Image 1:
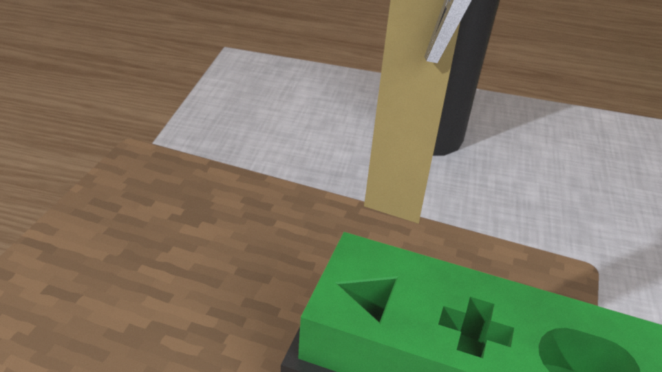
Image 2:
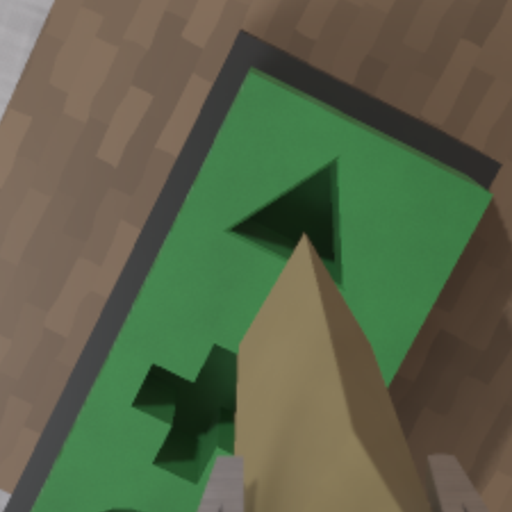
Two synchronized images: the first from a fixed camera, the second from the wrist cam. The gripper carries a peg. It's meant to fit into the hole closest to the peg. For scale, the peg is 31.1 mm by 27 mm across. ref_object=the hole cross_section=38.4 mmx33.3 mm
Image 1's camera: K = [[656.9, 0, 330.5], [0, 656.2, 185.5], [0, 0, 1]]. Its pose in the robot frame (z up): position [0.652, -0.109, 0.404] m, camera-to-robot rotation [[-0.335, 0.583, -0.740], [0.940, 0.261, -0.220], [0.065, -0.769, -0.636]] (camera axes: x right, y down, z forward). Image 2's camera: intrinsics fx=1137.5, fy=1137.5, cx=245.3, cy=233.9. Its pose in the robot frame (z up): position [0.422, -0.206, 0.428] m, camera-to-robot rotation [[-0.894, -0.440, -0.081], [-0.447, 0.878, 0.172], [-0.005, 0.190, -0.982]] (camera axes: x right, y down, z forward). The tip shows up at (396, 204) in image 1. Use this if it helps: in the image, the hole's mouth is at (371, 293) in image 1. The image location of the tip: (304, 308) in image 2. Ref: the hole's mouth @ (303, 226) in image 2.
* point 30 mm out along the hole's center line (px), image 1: (376, 259)
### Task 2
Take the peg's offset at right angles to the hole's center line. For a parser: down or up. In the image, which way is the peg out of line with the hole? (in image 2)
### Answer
down
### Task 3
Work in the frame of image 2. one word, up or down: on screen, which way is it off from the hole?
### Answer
down
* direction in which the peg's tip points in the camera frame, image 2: [0.01, -0.19, 0.98]
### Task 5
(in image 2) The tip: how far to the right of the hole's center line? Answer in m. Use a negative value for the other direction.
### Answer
-0.0029
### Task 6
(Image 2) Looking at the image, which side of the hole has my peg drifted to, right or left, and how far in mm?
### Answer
Left, 2.9 mm
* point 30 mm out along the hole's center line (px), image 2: (308, 246)
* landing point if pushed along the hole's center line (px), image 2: (293, 244)
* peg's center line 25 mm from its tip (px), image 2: (310, 338)
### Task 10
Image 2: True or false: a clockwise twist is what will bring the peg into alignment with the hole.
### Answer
True
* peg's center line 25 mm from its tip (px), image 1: (402, 169)
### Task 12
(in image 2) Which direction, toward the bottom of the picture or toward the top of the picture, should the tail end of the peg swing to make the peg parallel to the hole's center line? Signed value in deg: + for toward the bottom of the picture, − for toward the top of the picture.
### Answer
0
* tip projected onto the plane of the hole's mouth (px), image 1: (380, 296)
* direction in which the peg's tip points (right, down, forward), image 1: [-0.07, 0.77, 0.64]
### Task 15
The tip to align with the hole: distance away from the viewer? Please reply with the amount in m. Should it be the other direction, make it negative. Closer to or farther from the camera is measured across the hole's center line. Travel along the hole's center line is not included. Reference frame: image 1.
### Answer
+0.0013
